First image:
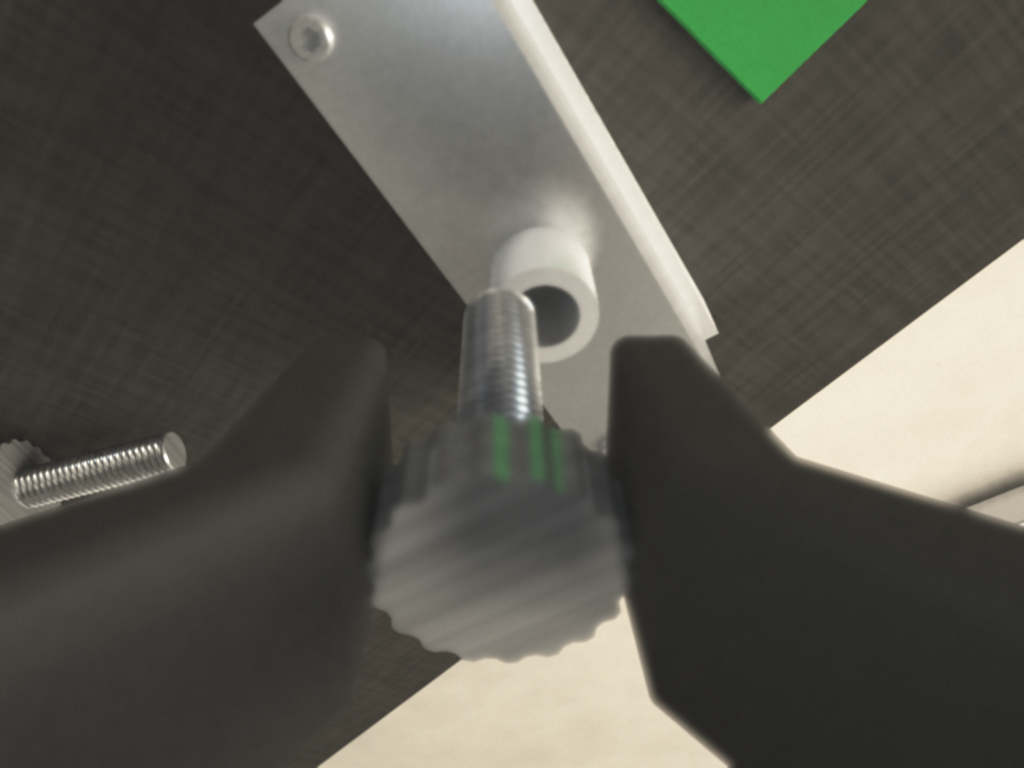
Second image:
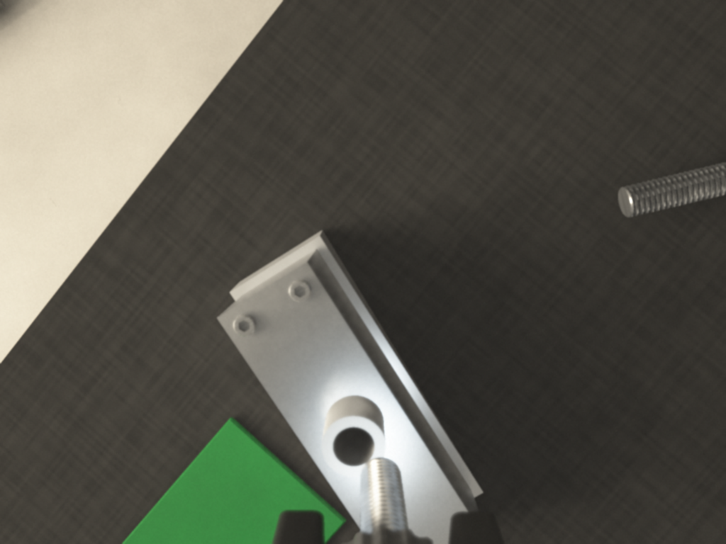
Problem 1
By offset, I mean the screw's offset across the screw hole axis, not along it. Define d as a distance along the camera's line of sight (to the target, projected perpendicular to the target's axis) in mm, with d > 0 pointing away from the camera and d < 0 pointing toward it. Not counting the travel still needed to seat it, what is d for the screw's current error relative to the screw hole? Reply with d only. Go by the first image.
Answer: -4.2
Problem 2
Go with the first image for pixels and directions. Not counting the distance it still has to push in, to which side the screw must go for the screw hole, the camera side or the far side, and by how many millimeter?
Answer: To the far side, 4.2 mm.
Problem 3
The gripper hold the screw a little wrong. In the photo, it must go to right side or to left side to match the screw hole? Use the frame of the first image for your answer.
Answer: Right side
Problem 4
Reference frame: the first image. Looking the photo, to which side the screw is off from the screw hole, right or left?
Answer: Left
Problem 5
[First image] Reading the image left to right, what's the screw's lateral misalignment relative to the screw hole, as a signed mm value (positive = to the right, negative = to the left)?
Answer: -6.3 mm
